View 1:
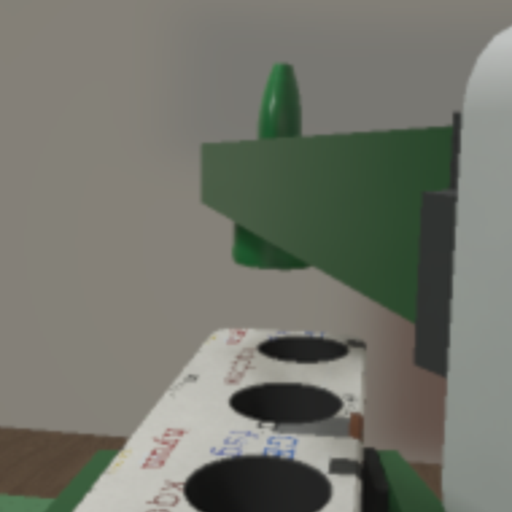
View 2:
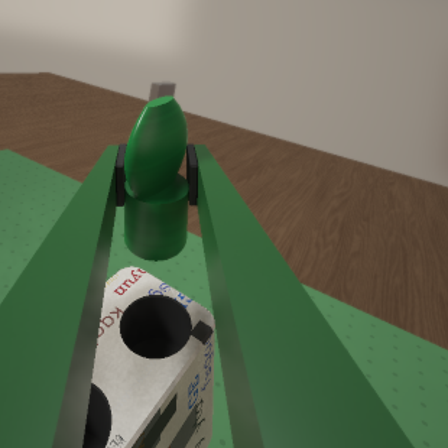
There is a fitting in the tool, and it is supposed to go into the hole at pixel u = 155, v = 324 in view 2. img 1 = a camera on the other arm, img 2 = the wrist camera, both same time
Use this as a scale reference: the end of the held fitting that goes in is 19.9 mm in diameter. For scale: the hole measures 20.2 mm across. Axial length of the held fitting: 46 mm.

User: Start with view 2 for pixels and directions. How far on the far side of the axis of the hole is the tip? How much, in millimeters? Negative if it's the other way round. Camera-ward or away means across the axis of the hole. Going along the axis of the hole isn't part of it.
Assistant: +13
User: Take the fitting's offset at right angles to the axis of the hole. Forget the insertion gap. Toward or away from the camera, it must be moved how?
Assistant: Toward the camera
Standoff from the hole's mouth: 17 mm
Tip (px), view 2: (155,239)
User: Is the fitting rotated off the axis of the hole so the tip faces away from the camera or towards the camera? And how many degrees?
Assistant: 0 deg
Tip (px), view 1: (273,262)
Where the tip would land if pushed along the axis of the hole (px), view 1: (272,334)
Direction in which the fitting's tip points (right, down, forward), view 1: [-0.05, 0.99, 0.14]
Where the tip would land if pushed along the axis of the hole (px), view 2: (155,287)
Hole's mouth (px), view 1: (302,348)
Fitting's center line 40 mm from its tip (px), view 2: (159,120)
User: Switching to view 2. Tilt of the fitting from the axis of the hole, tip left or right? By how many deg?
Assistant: Left, 2 deg
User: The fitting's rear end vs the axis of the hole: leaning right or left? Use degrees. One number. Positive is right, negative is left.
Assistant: +2
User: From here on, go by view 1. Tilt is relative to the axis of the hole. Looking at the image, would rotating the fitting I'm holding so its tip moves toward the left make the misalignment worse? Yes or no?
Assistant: Yes
